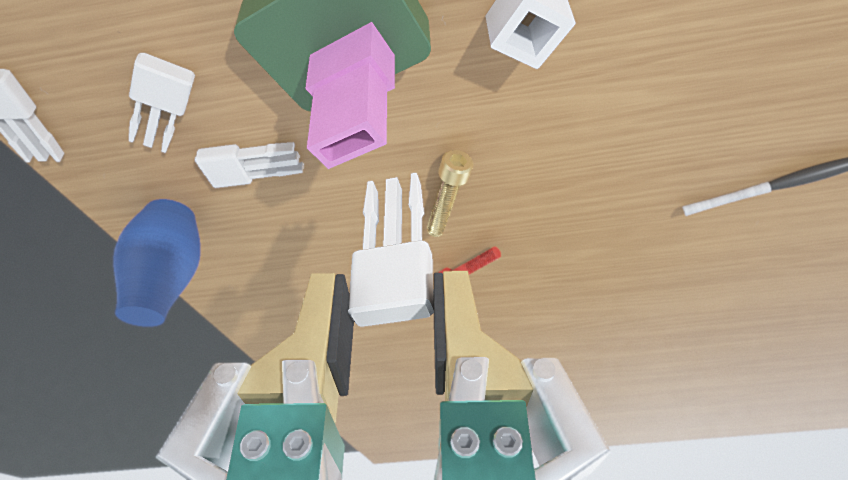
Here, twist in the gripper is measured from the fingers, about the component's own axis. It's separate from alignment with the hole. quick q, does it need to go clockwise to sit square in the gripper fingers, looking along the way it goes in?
yes
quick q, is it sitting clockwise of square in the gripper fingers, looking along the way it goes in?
no
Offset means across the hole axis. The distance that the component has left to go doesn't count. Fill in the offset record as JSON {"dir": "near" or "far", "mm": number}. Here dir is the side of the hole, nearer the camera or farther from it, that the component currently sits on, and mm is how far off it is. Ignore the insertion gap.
{"dir": "far", "mm": 1.6}
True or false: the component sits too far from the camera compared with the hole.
True
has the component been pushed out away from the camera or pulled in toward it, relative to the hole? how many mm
pushed out away from the camera, 1.6 mm
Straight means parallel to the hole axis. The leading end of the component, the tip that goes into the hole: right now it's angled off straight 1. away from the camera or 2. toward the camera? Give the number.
1
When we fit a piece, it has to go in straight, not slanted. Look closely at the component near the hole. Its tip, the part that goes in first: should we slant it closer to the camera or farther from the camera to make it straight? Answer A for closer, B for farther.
A
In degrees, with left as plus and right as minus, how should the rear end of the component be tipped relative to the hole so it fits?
-2°
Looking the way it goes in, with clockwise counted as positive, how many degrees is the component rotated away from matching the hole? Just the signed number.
+15
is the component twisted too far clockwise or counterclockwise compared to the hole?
clockwise
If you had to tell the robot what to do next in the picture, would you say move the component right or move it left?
I'd say move it left.
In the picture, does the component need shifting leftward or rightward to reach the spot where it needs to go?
It needs shifting leftward.
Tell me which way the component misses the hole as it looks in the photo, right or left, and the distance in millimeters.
Right, 15.0 millimeters
